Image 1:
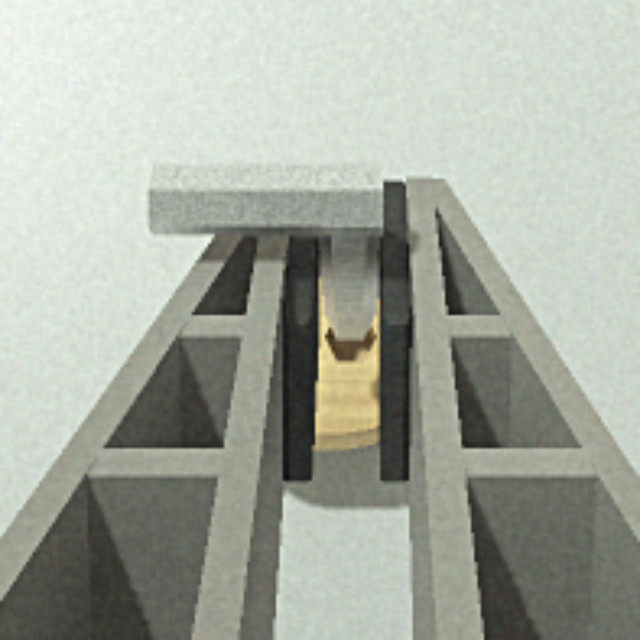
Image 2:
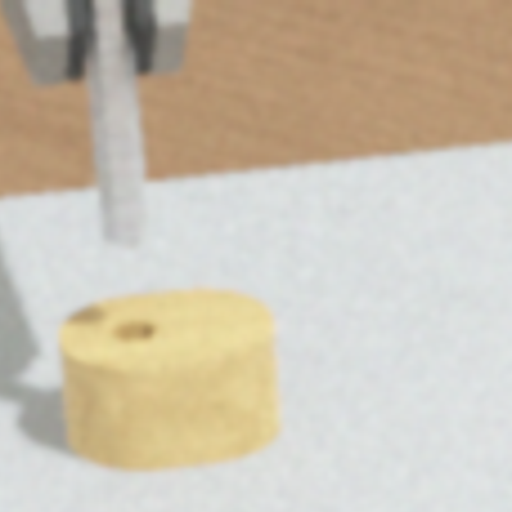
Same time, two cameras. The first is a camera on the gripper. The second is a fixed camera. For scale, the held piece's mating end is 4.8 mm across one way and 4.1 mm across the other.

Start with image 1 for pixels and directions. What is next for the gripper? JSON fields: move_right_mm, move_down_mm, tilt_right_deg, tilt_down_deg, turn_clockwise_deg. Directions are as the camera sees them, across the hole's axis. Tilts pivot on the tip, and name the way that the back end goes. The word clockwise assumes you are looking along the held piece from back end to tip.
{"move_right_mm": 0.0, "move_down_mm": 0.0, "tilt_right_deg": 0, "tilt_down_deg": 0, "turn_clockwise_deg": 0}
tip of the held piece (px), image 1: (350, 314)
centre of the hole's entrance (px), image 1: (350, 336)
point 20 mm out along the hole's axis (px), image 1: (350, 291)
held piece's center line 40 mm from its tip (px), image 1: (348, 193)
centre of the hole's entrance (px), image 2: (134, 331)
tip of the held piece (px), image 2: (126, 239)
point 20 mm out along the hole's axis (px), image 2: (118, 150)
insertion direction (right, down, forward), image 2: [0.01, 0.77, 0.63]
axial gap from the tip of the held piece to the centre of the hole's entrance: 10.3 mm
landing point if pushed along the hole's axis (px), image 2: (134, 331)
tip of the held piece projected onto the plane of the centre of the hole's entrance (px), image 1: (350, 336)
